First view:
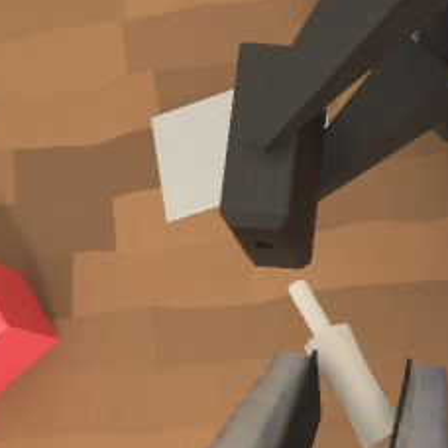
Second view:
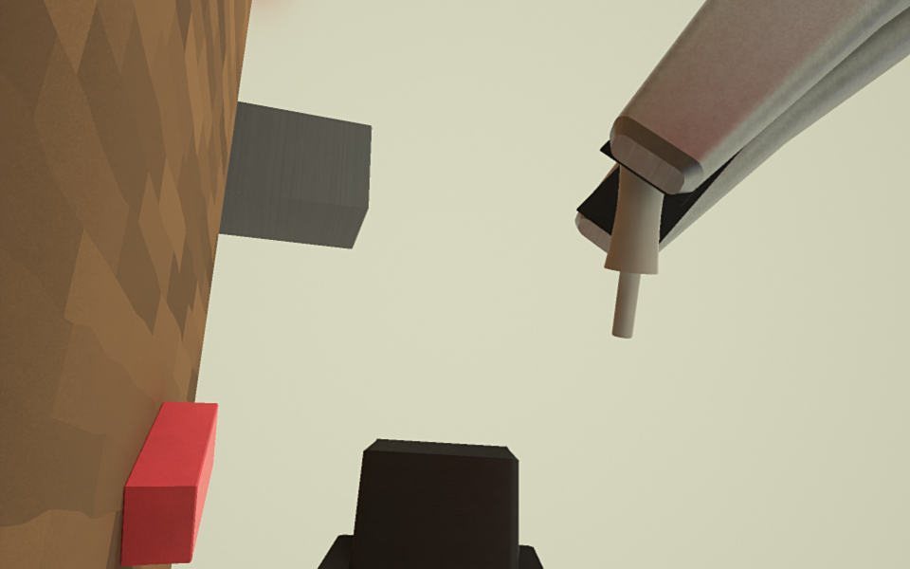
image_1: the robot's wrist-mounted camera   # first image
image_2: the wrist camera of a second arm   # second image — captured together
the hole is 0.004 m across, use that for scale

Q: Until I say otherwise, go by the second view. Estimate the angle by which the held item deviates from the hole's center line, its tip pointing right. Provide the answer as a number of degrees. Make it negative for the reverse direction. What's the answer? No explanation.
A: -6.4
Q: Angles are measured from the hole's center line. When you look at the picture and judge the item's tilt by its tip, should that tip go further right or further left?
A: The tip should go further right.
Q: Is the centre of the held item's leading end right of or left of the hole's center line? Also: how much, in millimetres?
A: right, 29.9 mm
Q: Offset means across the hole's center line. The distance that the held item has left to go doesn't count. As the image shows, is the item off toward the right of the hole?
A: Yes
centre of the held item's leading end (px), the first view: [296, 285]
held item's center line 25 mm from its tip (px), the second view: [641, 189]
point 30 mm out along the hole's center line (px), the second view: [459, 297]
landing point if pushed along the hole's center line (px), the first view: [306, 191]
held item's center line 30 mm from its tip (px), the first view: [378, 426]
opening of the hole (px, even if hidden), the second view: [451, 448]
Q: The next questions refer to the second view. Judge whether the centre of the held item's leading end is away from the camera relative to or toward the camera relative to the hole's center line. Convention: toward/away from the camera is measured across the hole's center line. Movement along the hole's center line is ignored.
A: toward
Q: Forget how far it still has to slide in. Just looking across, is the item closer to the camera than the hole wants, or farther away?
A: closer
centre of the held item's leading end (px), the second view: [621, 335]
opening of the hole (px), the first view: [263, 245]
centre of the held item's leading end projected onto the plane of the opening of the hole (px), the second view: [630, 443]
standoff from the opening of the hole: 18.2 mm
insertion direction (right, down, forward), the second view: [-0.05, 0.90, -0.43]
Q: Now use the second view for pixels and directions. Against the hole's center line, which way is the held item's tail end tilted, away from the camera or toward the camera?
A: toward
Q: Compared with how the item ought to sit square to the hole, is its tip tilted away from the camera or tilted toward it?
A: Away from the camera
